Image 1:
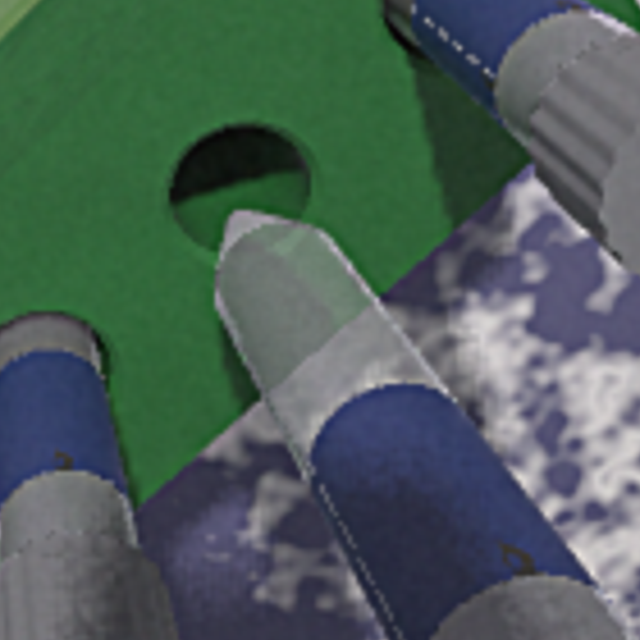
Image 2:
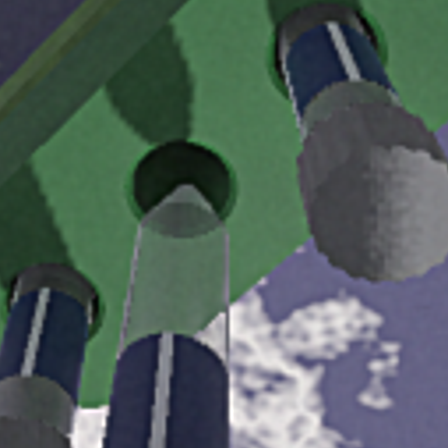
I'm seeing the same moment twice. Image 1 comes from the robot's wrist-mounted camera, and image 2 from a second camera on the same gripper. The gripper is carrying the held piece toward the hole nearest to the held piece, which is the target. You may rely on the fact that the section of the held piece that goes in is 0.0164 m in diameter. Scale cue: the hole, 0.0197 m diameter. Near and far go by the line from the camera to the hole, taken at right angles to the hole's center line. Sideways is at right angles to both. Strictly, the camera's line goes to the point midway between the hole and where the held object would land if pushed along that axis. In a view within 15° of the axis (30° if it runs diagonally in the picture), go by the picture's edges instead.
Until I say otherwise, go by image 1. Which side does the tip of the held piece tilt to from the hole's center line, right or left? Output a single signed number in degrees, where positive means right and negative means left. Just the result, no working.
-4

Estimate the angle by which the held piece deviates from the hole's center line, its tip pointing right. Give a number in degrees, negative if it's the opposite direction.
-4

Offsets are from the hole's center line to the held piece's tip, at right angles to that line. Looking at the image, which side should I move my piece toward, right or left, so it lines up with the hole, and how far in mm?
Right, 1.8 mm

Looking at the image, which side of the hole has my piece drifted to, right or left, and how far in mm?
Left, 1.8 mm
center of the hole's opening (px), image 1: (243, 196)
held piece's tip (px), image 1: (241, 223)
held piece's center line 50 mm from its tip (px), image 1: (410, 489)
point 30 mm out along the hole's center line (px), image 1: (311, 328)
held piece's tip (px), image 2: (187, 193)
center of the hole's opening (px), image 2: (181, 189)
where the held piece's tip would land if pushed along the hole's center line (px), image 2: (187, 181)
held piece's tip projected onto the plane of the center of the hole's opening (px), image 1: (233, 207)

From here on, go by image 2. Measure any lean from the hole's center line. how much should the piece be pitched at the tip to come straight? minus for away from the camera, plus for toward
-2°

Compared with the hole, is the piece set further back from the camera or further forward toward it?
Further forward

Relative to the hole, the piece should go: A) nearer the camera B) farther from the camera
B
